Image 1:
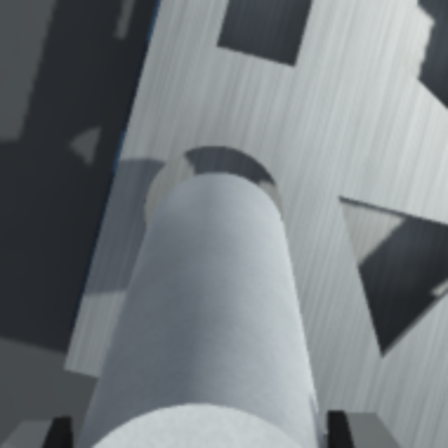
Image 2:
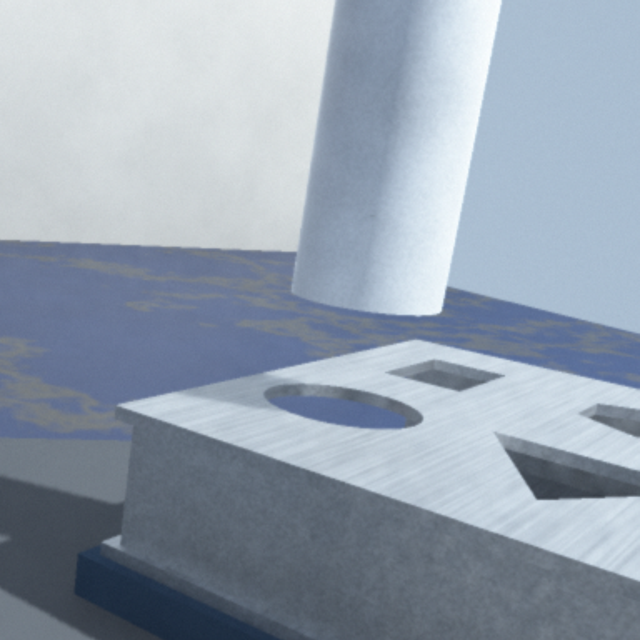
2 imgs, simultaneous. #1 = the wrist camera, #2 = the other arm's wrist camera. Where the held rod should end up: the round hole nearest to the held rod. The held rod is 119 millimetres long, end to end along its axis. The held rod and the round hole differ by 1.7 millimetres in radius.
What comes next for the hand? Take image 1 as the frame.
It's lined up and straight, so guide it straight in.
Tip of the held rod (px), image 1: x=215, y=241
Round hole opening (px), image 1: x=213, y=214
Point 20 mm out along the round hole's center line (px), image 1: x=211, y=236
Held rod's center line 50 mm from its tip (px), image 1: x=210, y=320
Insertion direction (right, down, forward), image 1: [-0.03, -0.03, 1.00]
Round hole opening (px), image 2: x=342, y=404
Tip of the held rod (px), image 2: x=365, y=299
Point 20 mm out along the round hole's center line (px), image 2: x=357, y=317
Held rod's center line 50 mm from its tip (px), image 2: x=406, y=56
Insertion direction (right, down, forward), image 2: [-0.10, 0.96, 0.27]
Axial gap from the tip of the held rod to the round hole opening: 24 mm
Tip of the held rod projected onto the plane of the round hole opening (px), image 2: x=346, y=406
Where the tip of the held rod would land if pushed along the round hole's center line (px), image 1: x=217, y=215
